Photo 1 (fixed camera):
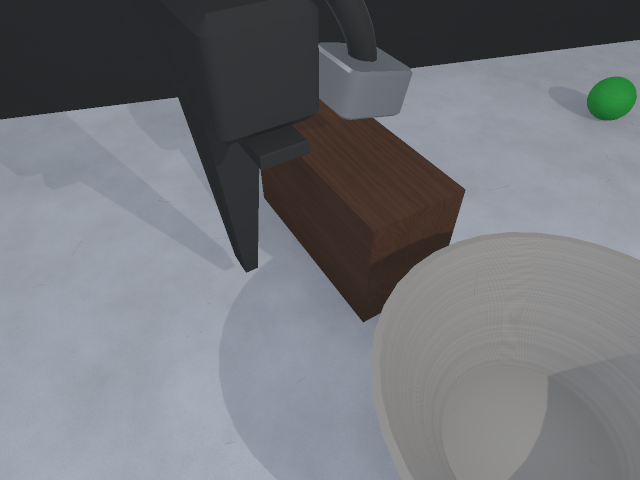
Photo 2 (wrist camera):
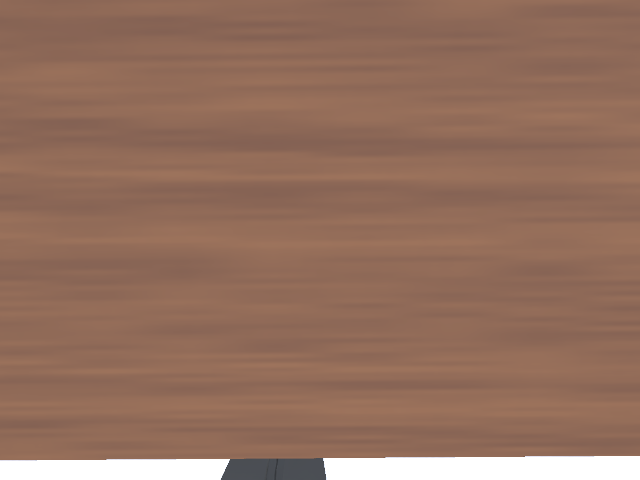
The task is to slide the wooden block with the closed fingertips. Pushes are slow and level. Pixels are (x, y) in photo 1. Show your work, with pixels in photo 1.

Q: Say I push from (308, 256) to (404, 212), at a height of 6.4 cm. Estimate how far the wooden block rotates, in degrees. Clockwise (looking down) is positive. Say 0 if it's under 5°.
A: Center of mass: (345, 194)
Looking along the push, its line passes 5.4 cm right of the center of mass.
Pushing on the right turns it counterclockwise.
Answer: -23
